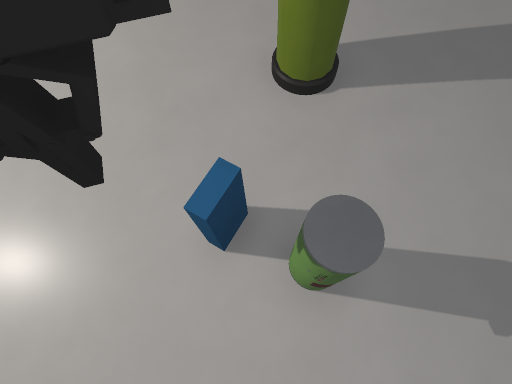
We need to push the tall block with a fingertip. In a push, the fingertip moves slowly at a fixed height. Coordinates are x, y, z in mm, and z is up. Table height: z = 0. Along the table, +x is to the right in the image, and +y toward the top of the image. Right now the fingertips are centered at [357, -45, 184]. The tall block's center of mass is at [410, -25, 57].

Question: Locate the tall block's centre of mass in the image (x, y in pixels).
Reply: [222, 211]

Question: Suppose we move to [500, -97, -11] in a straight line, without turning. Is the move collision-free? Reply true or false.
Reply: false
